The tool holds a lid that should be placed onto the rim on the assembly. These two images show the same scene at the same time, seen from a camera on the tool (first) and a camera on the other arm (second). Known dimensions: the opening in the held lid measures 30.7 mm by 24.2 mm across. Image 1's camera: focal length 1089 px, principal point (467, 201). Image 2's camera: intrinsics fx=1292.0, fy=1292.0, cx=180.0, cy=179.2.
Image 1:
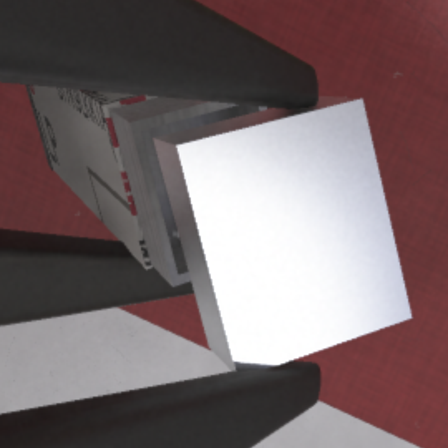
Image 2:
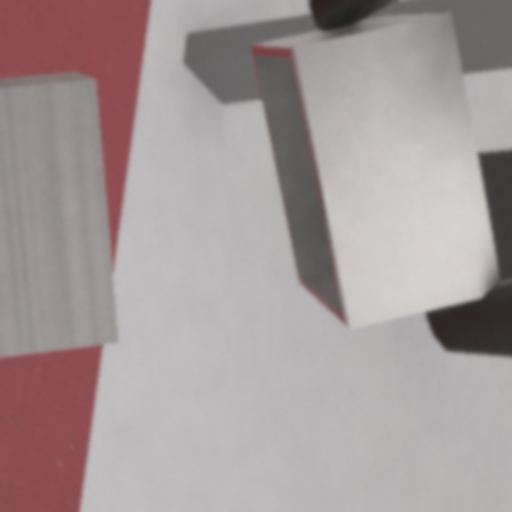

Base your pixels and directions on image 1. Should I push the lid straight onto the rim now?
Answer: No. Swing the lid's tail end 4 degrees right and 7 degrees down in the image, pivoting on its leading end. Then slide it straight on.

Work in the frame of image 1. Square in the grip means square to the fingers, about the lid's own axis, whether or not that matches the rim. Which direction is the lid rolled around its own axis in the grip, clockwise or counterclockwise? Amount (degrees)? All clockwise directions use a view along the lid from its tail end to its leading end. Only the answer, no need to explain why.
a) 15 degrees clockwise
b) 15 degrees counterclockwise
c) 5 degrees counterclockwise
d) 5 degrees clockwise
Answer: b

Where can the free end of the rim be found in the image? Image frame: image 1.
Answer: (217, 187)

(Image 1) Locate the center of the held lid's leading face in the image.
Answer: (265, 220)

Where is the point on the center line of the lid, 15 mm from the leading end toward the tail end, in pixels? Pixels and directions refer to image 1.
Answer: (293, 232)

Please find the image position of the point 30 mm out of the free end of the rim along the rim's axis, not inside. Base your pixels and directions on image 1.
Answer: (277, 227)

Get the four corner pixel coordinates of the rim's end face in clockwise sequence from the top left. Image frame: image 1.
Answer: (129, 122), (262, 88), (297, 245), (172, 287)

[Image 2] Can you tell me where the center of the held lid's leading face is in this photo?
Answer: (295, 178)

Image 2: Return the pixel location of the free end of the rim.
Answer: (95, 199)

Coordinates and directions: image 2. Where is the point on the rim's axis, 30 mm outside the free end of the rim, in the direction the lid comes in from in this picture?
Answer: (332, 174)

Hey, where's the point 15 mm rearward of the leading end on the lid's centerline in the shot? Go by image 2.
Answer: (410, 151)

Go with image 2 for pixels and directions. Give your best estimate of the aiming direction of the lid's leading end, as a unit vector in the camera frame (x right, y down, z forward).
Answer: [-0.97, 0.22, -0.09]

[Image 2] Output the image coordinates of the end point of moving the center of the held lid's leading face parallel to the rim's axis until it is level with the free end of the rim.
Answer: (96, 199)

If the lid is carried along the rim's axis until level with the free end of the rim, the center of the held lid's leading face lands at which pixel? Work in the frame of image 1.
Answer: (216, 187)
